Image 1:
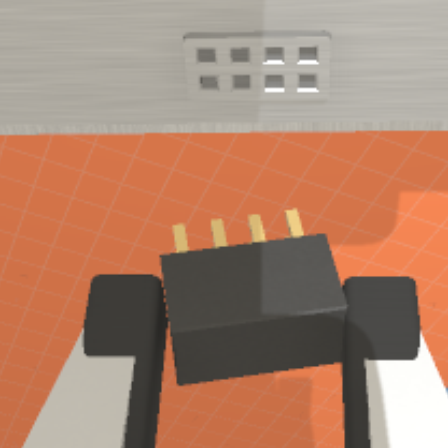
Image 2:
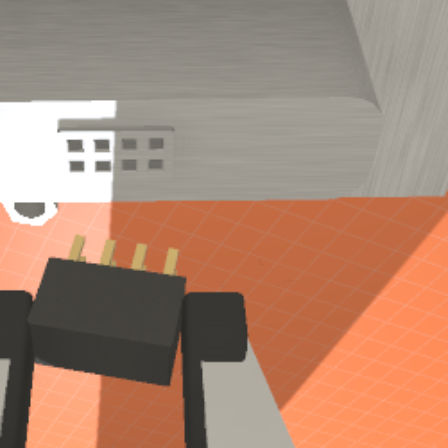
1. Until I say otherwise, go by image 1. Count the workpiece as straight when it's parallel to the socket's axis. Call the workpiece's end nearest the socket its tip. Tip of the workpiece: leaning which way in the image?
Left
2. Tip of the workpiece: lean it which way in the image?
Right
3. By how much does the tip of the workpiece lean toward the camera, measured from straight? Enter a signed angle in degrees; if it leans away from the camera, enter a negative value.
-2°
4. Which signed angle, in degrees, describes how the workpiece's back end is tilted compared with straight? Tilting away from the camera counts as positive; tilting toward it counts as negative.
-2°
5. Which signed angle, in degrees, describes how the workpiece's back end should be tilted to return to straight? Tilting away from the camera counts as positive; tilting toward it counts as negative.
+2°
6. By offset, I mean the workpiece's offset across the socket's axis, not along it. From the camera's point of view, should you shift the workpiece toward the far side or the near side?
The near side
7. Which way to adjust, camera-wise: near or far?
Near.
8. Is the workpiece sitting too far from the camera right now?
Yes
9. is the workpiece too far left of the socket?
yes
